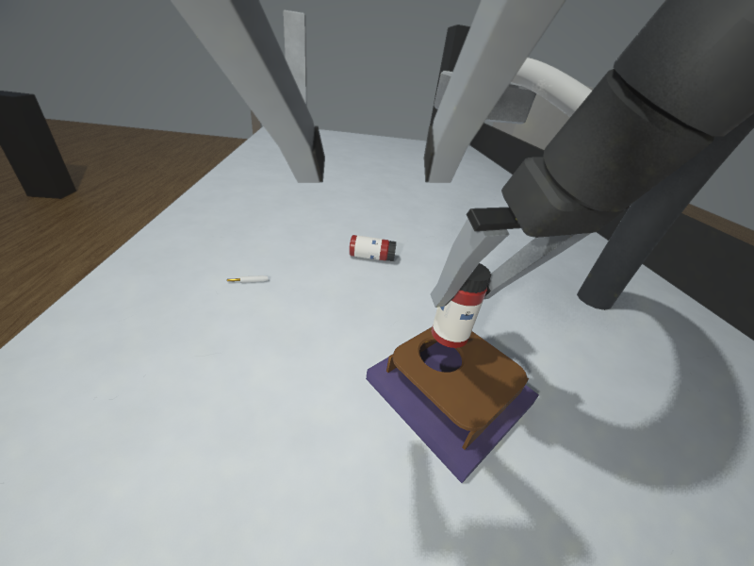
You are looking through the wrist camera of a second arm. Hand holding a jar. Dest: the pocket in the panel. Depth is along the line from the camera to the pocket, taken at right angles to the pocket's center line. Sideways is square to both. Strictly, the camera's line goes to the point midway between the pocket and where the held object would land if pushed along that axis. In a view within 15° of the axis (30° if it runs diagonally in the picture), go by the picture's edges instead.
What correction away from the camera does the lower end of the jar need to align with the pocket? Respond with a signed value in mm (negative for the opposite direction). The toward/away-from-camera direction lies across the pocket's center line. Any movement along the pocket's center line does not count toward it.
-1.6
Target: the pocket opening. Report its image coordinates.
(441, 353)
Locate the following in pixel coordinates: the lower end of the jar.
(449, 335)
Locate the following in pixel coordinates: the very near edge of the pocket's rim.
(436, 368)
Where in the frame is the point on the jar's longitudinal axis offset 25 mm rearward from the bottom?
(455, 316)
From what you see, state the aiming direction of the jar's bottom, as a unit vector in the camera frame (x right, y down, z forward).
[-0.12, 0.82, 0.56]
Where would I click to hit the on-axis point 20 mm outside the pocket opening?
(445, 339)
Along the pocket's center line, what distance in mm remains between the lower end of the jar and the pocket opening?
25.0 mm
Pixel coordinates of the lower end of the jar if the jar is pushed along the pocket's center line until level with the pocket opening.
(443, 353)
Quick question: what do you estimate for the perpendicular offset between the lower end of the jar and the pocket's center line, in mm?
2.5 mm
